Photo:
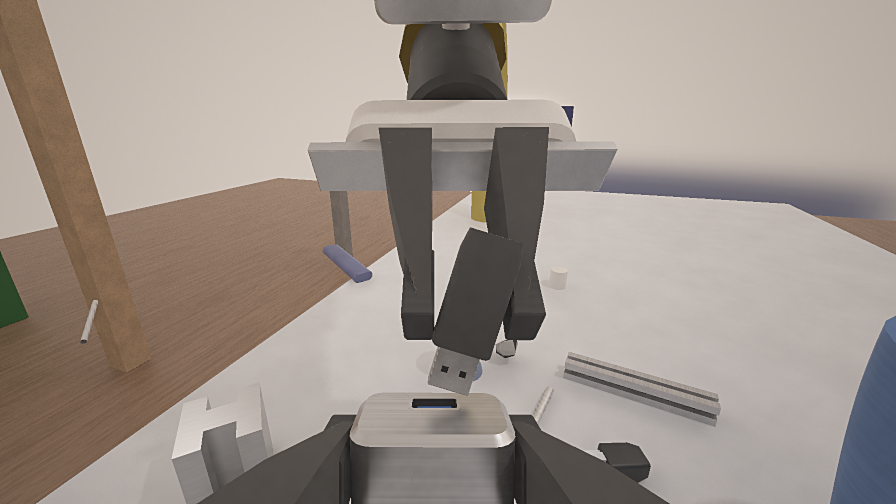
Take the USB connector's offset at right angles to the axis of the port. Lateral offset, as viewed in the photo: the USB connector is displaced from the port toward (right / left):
Right
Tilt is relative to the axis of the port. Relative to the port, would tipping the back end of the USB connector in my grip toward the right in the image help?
No
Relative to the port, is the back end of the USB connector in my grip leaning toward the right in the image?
Yes
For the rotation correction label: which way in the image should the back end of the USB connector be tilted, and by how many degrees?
Left, 17.0°
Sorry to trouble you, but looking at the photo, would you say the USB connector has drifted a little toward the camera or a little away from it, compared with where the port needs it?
away
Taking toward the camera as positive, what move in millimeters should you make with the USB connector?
1.0 mm
